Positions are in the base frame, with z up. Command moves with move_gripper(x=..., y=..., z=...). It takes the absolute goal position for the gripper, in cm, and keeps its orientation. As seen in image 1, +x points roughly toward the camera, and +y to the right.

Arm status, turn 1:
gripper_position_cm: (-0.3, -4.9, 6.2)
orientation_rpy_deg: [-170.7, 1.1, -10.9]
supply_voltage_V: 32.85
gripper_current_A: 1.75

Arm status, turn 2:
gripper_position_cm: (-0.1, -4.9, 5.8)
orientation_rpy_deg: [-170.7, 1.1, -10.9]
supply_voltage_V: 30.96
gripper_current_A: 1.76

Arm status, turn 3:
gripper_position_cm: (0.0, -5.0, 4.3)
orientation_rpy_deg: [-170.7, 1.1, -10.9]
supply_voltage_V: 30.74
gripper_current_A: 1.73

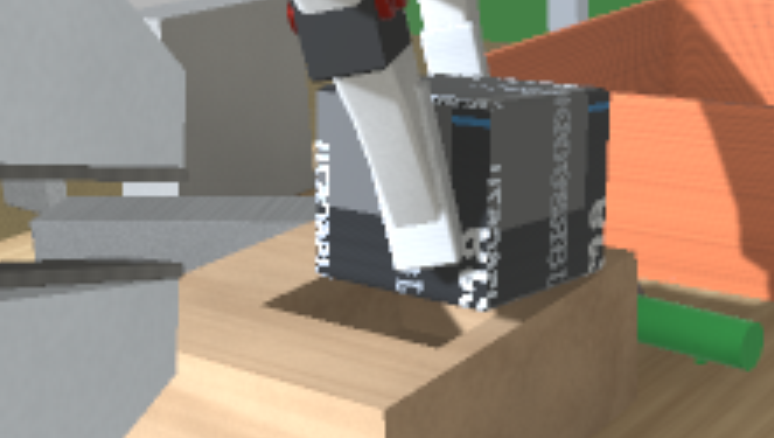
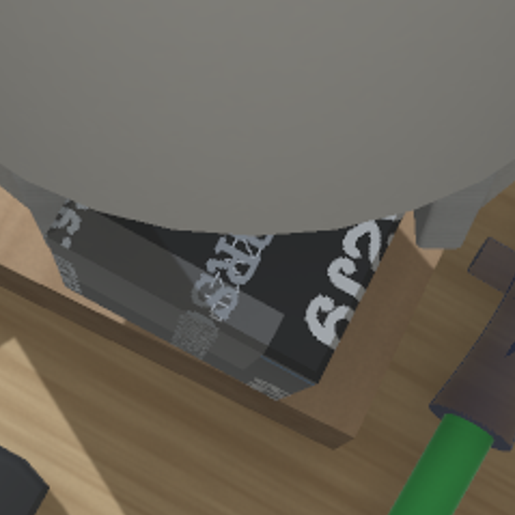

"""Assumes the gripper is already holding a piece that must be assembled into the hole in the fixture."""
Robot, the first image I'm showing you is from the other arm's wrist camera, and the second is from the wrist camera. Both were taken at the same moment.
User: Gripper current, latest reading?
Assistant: 1.73 A

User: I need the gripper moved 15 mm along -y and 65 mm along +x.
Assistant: move_gripper(x=6.5, y=-6.5, z=4.3)
